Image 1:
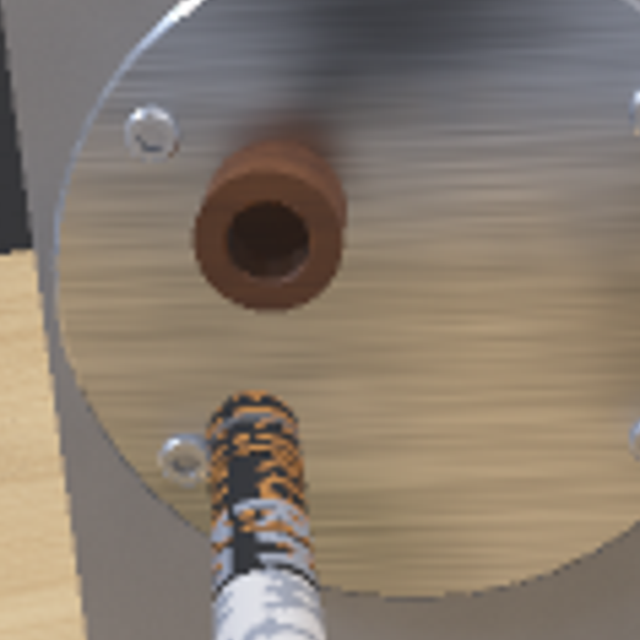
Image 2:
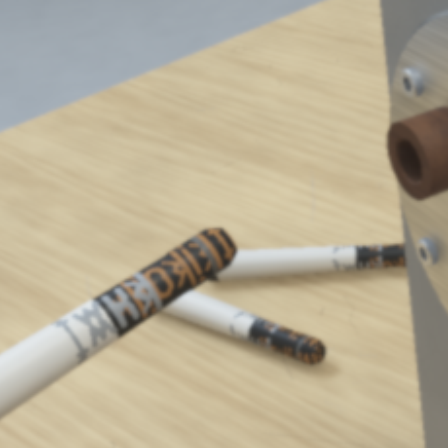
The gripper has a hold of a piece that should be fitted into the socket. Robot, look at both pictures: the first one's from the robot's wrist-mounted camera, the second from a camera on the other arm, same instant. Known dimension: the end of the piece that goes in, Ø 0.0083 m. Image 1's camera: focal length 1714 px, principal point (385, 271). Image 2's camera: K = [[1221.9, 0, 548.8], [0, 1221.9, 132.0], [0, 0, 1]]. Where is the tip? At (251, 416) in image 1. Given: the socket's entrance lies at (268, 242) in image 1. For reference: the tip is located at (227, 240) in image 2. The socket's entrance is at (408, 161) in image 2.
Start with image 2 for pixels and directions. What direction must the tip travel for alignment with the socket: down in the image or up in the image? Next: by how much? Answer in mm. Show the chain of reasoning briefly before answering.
Tip at (227, 240), socket at (408, 161)
Gap along the axis ≈ 41.5 mm
Pushed straight in, it lands at (413, 172)
Its miss has a component of 12.1 px down in the image
Scale that way ≈ 4.81 px/mm
Offset = 12.1 / 4.81 = 2.5 mm
Final answer: up, 2.5 mm
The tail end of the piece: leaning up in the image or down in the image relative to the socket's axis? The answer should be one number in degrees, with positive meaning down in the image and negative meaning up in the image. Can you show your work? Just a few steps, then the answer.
Tip at (227, 240)
30 mm back along its center line: (86, 331)
If it were straight, that would be at (69, 299)
The difference has a component of 36.2 px down in the image
At about 5.68 px/mm, that's 36.2 / 5.68 = 6.4 mm
Its tail end leans asin(6.4 / 30) = 12° that way, so its tip points up in the image
Final answer: 12
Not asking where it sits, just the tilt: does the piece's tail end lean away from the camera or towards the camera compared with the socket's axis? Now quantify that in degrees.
towards, 1 degree
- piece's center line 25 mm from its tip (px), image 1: (266, 599)
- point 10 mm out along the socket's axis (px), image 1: (260, 274)
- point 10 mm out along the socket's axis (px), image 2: (366, 176)
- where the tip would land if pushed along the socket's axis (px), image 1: (284, 257)
